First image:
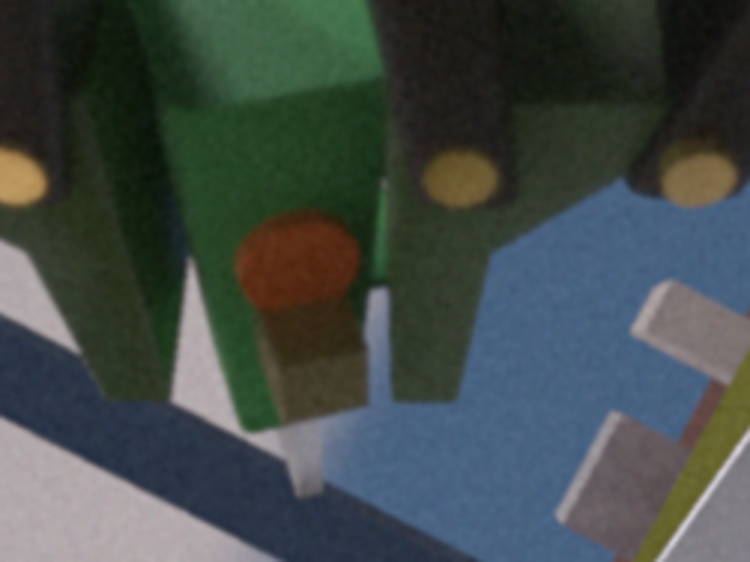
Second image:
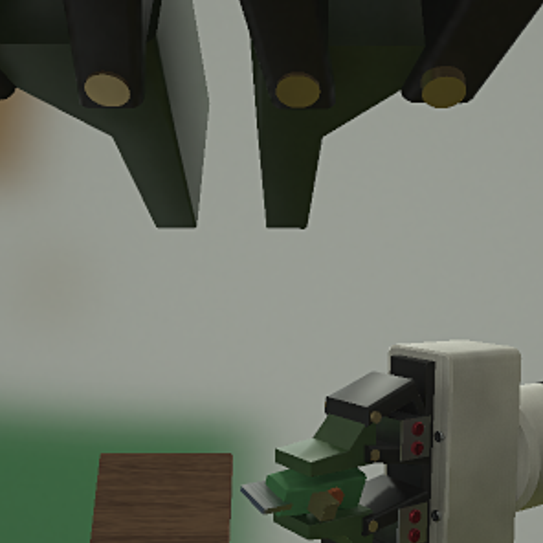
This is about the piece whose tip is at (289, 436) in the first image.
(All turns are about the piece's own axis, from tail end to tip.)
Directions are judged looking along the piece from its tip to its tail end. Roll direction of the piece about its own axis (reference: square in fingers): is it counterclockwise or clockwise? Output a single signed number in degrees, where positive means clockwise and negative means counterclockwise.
19
